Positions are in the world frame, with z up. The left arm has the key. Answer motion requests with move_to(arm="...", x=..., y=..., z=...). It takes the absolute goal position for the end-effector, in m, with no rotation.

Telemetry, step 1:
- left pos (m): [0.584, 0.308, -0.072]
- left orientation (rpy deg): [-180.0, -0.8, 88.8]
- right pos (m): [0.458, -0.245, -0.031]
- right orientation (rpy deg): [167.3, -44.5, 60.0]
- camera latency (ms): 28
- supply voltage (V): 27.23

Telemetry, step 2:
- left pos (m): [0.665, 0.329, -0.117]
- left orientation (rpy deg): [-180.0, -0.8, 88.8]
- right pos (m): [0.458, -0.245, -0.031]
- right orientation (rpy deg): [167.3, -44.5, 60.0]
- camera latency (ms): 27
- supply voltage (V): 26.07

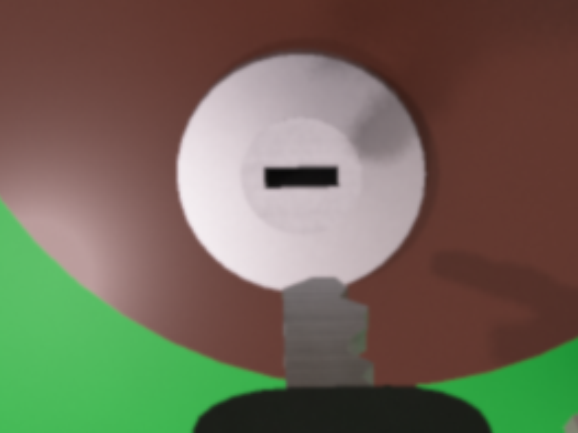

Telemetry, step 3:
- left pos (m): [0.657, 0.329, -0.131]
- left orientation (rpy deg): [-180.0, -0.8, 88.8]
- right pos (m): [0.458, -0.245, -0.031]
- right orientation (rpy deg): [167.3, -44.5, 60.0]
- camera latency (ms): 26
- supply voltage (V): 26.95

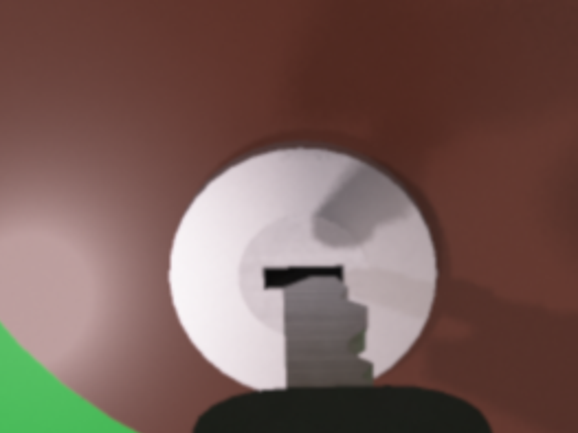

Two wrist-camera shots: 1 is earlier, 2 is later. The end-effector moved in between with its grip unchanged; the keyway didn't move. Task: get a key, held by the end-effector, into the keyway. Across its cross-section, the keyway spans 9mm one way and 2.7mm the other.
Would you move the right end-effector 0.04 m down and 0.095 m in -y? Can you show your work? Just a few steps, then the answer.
Now at [0.458, -0.245, -0.031]
Move by [0.000, -0.095, -0.040]
x: 0.458 + 0.000 = 0.458
y: -0.245 - 0.095 = -0.340
z: -0.031 - 0.040 = -0.071
Answer: move_to(arm="right", x=0.458, y=-0.340, z=-0.071)
